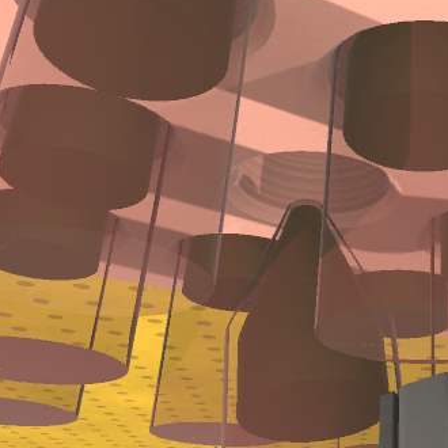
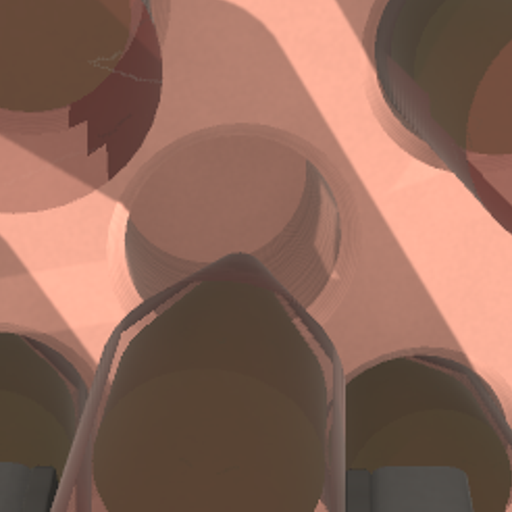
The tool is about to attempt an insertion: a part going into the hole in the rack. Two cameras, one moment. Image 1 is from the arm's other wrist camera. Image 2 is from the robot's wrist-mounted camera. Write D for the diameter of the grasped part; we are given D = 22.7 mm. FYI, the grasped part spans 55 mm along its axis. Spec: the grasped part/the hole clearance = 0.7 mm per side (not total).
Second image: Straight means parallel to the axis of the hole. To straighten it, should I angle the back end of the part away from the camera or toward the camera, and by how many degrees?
Toward the camera, 4 degrees
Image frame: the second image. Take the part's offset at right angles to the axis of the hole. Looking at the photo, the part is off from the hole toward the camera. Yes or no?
No
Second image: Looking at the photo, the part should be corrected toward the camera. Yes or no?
Yes
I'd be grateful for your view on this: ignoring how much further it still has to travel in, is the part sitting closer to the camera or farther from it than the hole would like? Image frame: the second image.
farther
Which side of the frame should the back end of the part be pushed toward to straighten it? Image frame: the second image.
Right
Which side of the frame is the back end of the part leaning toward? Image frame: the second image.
Left
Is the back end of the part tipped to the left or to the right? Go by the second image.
left
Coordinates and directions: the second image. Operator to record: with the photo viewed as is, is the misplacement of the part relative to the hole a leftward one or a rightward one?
Leftward
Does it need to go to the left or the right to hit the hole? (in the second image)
right
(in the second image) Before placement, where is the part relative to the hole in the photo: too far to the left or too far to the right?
It's too far to the left.
